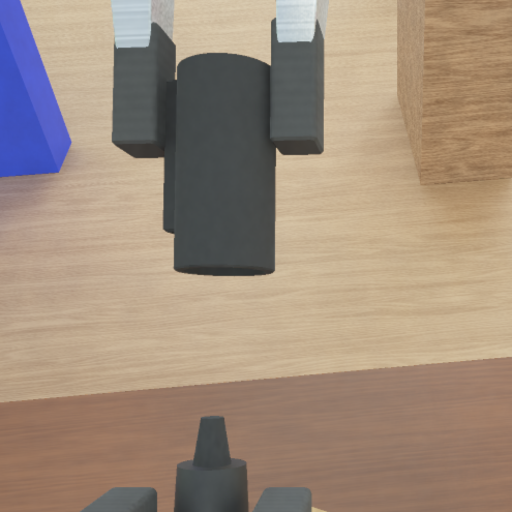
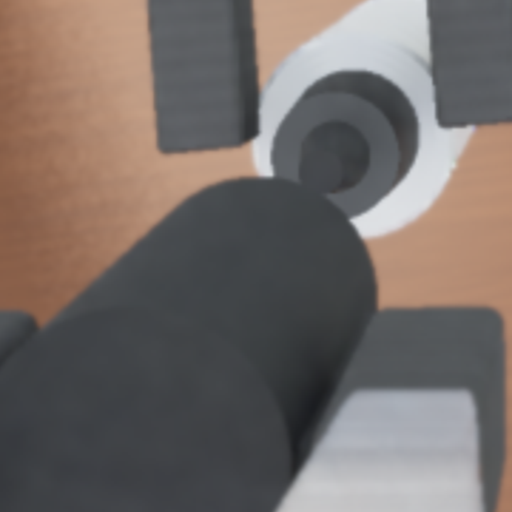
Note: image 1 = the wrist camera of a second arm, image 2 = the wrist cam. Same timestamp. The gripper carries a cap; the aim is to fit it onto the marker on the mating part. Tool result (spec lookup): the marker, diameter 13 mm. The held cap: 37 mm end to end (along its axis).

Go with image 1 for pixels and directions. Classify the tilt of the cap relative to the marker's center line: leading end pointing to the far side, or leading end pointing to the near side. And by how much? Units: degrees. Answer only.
Near side, 1°

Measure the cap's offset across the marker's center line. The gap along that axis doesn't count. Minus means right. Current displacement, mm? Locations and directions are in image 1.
-1.9 mm

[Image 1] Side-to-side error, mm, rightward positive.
1.9 mm

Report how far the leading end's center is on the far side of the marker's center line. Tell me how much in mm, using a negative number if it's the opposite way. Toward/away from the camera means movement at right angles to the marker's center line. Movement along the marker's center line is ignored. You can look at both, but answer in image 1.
4.2

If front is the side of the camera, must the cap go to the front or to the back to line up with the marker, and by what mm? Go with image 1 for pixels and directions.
To the front, 4.2 mm.

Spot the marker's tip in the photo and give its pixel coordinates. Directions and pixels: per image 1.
(212, 417)

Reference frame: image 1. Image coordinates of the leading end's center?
(224, 271)

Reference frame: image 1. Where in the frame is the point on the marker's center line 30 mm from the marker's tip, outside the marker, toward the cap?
(214, 243)

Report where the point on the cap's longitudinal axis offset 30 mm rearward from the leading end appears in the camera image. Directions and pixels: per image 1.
(227, 108)

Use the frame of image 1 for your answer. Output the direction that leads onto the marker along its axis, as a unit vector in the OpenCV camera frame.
[0.00, 1.00, -0.04]

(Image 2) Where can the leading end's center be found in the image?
(257, 296)

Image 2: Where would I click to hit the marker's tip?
(320, 172)

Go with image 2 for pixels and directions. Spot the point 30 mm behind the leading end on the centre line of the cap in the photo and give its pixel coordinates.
(156, 432)

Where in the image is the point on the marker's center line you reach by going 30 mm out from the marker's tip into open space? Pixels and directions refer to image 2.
(253, 247)

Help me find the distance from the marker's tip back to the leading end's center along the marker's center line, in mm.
25.5 mm

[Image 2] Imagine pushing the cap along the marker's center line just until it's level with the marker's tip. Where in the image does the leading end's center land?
(313, 225)

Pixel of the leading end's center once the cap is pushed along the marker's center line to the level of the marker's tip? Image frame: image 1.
(223, 414)

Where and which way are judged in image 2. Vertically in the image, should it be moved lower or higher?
Higher

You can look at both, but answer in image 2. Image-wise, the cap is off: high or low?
Low
